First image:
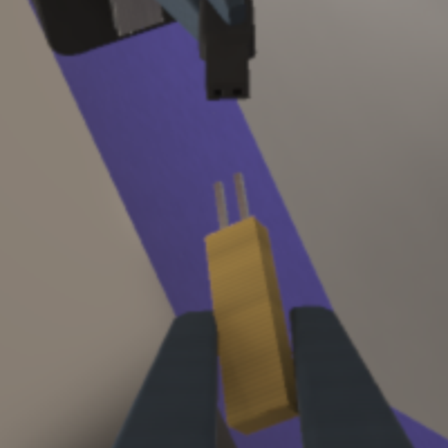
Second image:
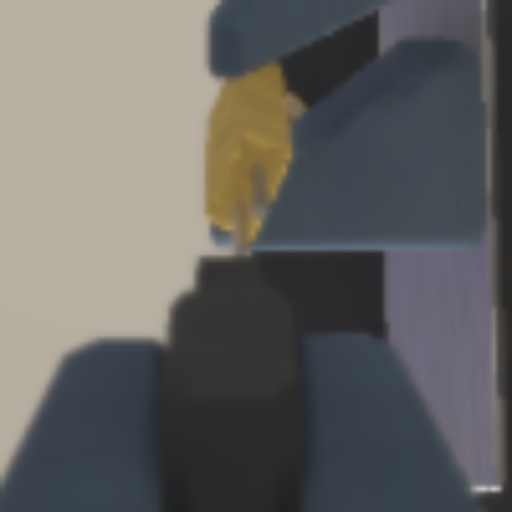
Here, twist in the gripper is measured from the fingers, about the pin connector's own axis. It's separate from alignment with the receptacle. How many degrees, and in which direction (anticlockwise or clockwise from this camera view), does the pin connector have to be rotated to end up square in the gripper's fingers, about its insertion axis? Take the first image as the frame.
26.0°, clockwise
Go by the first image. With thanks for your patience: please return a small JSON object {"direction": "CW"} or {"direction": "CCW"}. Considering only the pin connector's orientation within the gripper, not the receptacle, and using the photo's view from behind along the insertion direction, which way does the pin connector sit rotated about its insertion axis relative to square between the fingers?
{"direction": "CCW"}
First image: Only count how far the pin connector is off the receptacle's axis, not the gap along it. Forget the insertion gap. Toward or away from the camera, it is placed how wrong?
Too much toward the camera
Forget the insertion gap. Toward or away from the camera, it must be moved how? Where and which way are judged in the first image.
Away from the camera
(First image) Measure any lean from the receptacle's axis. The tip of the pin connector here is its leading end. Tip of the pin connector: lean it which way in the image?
Right
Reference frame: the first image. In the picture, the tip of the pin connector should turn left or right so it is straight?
right
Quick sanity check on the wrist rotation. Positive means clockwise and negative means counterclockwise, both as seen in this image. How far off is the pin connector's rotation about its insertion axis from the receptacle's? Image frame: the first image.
-26.0°
